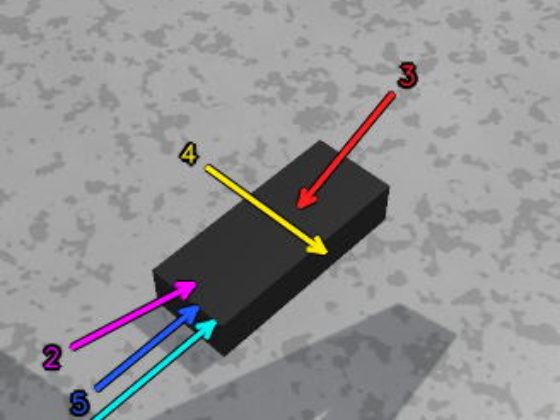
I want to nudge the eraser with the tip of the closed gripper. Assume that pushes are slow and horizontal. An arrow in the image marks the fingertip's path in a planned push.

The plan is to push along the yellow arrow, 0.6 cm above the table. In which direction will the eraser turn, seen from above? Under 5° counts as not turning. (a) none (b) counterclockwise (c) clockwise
c

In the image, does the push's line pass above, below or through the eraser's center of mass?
Above it

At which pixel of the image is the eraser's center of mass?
(274, 243)

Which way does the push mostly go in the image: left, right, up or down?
right

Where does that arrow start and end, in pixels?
From (207, 167) to (324, 251)
